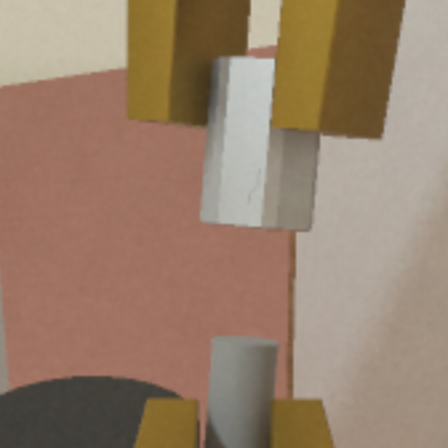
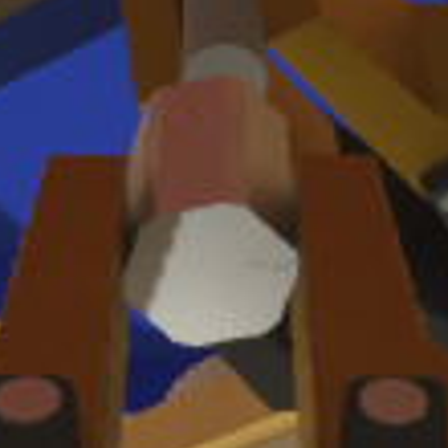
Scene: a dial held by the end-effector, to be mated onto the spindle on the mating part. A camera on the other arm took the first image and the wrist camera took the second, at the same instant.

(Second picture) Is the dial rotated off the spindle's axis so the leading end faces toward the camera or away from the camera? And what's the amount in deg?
0 degrees

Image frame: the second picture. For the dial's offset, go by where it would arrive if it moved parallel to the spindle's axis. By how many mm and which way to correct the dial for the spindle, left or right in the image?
1.3 mm right

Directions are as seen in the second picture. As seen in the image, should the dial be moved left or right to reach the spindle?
Right

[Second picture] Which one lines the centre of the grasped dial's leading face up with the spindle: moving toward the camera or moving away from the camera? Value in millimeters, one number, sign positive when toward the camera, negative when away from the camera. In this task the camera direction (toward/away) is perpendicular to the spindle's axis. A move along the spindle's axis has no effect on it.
-2.3

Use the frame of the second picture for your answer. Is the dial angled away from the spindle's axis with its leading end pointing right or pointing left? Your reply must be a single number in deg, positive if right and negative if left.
0

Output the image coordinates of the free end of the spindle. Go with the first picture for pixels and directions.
[245, 340]

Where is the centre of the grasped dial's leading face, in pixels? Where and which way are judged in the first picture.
[255, 226]

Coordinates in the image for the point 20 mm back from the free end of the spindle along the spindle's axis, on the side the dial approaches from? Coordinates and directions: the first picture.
[258, 183]

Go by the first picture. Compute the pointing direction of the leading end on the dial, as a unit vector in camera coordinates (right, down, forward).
[-0.08, 0.99, 0.14]

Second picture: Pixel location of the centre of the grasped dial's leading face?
[210, 141]

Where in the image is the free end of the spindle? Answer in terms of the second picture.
[224, 82]

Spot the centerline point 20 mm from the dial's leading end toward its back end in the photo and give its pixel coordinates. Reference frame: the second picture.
[210, 272]

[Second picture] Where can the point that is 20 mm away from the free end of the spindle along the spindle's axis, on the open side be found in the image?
[225, 196]

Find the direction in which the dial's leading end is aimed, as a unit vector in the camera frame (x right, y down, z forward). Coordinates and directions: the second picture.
[0.01, -0.51, 0.86]

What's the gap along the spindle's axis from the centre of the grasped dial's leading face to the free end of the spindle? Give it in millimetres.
14.5 mm

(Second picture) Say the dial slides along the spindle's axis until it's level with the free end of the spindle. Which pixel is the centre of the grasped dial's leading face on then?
[211, 62]

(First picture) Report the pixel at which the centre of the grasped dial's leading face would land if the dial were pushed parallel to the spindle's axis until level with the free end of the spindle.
[246, 337]
